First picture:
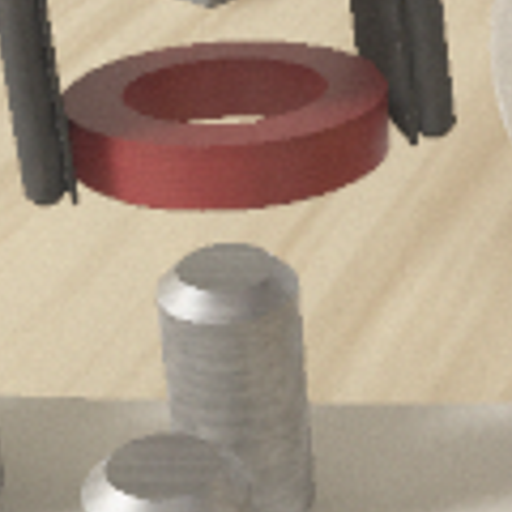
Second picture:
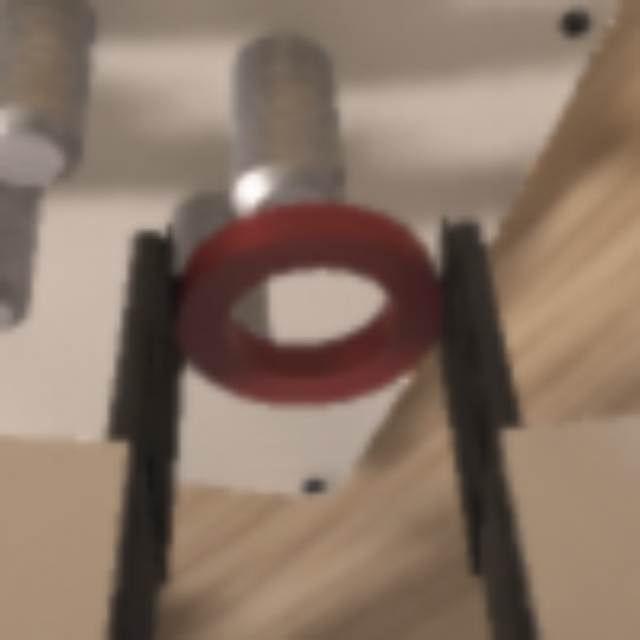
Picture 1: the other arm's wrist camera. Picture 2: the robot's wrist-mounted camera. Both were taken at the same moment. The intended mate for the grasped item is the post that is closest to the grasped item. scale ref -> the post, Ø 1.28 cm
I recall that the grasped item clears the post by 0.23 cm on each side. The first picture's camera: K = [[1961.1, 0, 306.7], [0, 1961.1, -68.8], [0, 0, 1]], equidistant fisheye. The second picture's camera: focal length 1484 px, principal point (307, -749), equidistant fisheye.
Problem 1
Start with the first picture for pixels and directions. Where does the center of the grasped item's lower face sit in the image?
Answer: (228, 151)

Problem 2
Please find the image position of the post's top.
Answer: (225, 266)

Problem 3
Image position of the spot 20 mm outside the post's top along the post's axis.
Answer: (206, 59)

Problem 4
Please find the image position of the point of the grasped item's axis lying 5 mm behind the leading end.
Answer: (225, 96)

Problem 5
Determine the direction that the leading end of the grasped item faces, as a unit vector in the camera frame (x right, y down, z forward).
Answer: [0.04, 0.97, 0.24]

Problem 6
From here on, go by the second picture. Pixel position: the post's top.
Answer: (291, 211)

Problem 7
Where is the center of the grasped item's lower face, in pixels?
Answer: (307, 290)

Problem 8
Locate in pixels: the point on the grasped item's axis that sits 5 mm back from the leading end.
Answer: (311, 322)

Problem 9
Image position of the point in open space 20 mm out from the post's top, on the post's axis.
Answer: (300, 344)

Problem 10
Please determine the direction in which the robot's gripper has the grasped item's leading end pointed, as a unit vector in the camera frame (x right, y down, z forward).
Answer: [-0.09, -0.08, 0.99]

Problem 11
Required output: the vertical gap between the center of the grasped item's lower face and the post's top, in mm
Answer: 12 mm

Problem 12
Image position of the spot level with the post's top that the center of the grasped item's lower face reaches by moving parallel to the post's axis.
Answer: (301, 216)

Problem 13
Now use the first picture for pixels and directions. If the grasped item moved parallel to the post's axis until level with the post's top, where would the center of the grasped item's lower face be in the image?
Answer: (239, 269)

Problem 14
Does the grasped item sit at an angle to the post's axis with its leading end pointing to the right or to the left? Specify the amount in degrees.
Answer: left, 1.5 degrees

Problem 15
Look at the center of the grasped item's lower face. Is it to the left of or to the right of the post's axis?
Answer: right

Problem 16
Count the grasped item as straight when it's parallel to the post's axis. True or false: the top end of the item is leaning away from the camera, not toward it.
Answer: True

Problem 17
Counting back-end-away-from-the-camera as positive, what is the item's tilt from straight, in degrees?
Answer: 5.6 degrees
